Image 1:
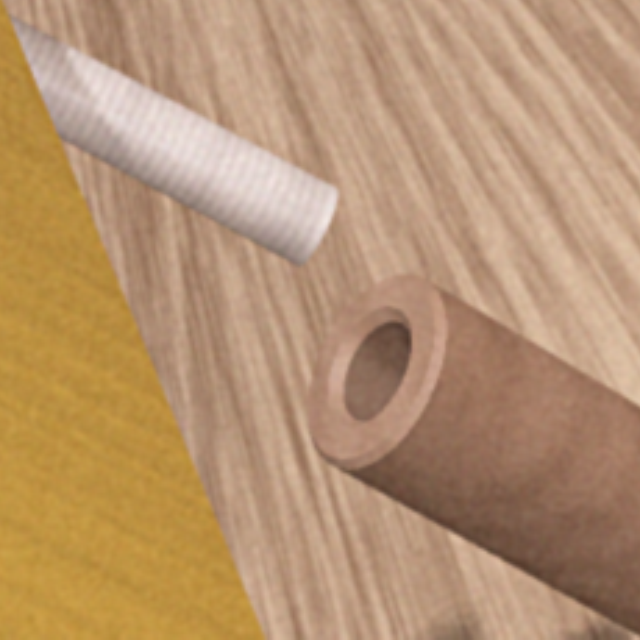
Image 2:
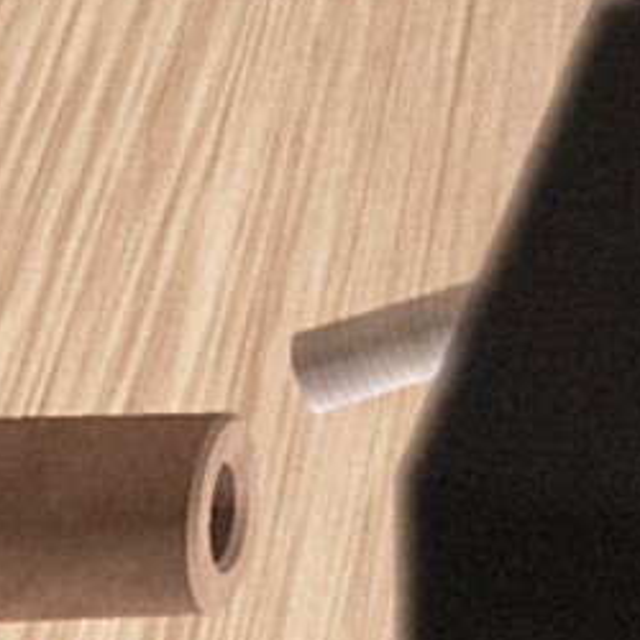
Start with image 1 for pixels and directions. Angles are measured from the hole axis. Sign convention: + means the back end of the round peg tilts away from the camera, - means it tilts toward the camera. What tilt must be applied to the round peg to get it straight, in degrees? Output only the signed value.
-17
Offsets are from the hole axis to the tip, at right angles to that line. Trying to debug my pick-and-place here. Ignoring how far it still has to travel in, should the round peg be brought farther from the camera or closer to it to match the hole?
Closer
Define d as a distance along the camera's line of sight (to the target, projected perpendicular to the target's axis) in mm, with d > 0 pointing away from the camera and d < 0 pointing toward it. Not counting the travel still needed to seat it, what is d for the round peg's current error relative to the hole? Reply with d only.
8.1
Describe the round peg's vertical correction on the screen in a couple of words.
Move it down
